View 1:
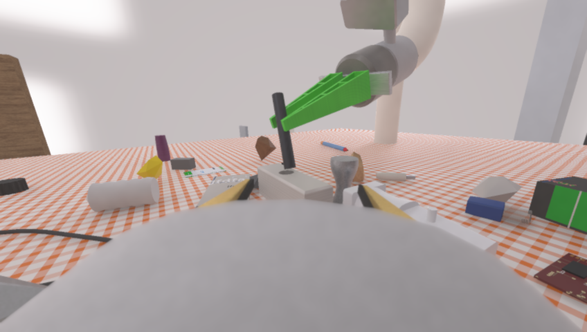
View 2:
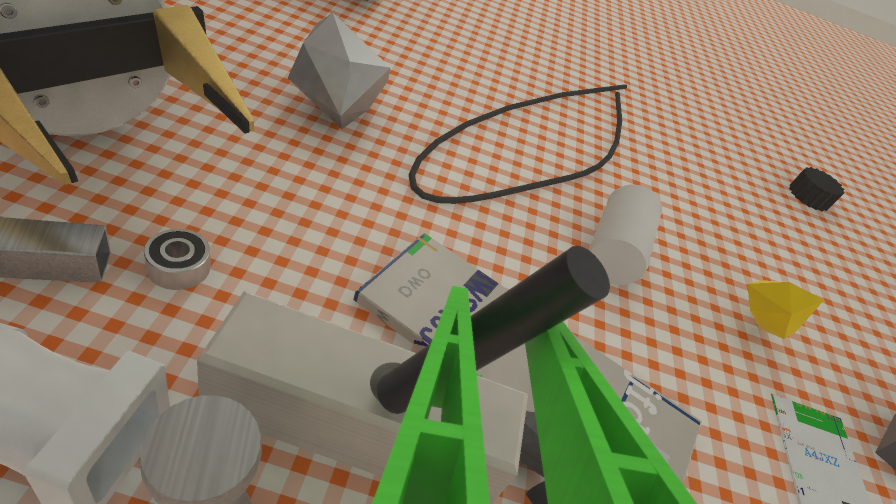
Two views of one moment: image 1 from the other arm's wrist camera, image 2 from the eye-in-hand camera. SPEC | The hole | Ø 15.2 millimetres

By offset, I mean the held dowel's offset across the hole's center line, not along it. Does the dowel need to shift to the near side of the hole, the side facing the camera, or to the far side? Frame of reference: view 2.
far
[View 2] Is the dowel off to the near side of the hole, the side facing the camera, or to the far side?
near
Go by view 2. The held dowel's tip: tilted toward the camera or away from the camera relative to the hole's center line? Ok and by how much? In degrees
away, 1°
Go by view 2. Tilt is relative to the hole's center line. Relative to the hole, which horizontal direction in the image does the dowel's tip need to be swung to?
Right
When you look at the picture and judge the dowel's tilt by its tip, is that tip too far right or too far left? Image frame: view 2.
The tip is too far left.
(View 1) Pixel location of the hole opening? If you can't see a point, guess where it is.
(286, 172)
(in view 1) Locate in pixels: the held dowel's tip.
(290, 168)
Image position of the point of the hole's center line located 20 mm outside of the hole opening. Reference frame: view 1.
(285, 152)
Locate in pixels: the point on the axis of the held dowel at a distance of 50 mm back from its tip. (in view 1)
(281, 119)
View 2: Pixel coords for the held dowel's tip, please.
(394, 393)
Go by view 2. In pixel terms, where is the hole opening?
(395, 384)
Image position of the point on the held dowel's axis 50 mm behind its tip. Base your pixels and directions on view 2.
(506, 322)
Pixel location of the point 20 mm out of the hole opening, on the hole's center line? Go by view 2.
(410, 346)
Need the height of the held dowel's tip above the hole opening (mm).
3.2 mm
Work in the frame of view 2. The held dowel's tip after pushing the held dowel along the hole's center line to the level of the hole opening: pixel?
(392, 398)
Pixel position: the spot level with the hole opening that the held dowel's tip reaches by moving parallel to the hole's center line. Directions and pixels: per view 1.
(290, 171)
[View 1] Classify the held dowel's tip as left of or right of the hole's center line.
right
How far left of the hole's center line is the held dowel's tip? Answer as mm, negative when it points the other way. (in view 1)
-4.0
